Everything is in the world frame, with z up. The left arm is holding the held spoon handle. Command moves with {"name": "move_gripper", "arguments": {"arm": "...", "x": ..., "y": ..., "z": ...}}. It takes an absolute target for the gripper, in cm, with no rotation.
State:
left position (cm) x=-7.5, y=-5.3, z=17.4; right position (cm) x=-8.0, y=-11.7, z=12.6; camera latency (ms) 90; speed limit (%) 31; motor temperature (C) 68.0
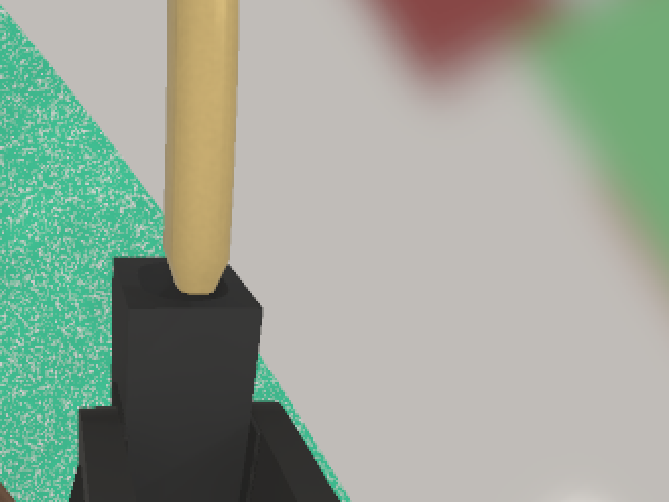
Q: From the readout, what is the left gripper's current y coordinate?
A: -5.3 cm
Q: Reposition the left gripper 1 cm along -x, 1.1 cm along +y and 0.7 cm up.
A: {"name": "move_gripper", "arguments": {"arm": "left", "x": -8.5, "y": -4.2, "z": 18.1}}
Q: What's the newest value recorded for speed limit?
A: 31%
